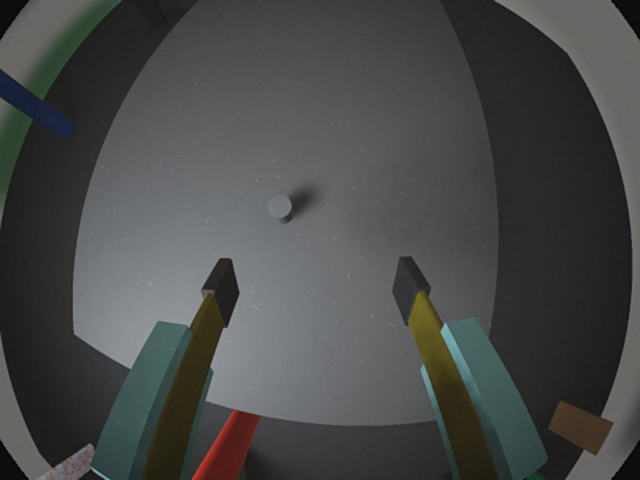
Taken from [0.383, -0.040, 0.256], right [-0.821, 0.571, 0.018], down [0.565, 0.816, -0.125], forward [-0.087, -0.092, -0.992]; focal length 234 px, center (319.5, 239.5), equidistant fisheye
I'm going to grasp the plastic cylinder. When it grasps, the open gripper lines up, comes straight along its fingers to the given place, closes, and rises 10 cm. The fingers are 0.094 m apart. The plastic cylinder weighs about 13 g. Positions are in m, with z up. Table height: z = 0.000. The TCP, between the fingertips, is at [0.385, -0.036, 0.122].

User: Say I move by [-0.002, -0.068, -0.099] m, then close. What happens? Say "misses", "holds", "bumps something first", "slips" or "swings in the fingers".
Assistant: holds
